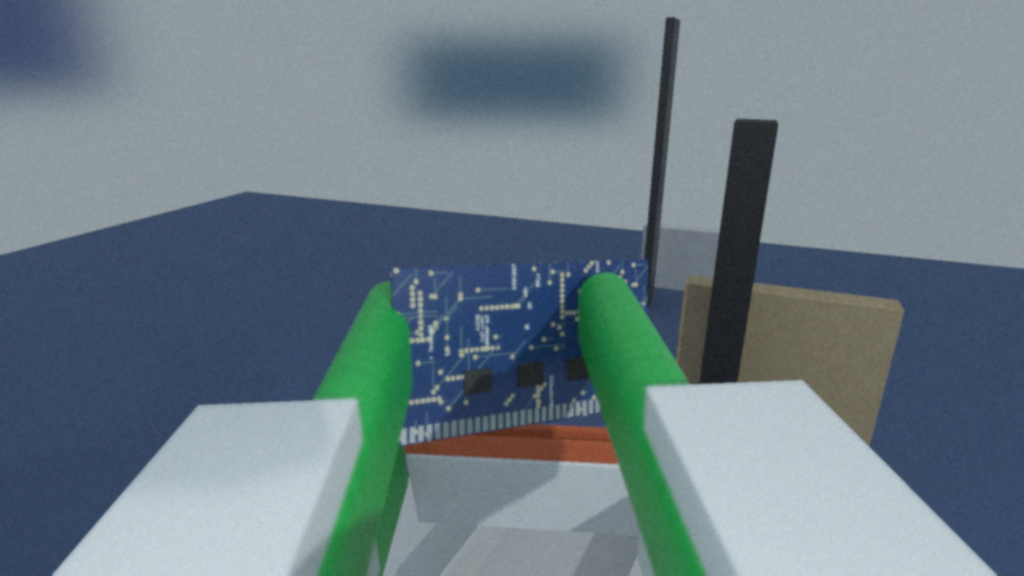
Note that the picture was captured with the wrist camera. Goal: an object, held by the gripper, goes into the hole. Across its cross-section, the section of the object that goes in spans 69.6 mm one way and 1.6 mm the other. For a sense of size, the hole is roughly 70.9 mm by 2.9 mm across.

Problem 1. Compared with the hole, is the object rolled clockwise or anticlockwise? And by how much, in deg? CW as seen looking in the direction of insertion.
Anticlockwise, 31°
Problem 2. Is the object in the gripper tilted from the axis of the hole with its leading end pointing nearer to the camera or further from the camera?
Nearer
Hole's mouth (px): x=543, y=434
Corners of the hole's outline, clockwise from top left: x=412, y=423, x=678, y=436, x=680, y=445, x=410, y=431
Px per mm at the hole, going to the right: 3.8
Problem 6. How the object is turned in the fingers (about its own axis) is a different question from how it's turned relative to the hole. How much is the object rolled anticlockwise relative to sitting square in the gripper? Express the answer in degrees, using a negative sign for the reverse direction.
25
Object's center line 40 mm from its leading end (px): x=531, y=263
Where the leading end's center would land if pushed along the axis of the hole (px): x=532, y=446
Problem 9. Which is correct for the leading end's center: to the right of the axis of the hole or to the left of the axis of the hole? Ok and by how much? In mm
Left, 3 mm
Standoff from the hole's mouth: 9 mm
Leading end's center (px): x=532, y=423
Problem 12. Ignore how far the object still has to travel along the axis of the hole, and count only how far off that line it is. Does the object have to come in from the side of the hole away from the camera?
No
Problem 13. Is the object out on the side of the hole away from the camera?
No
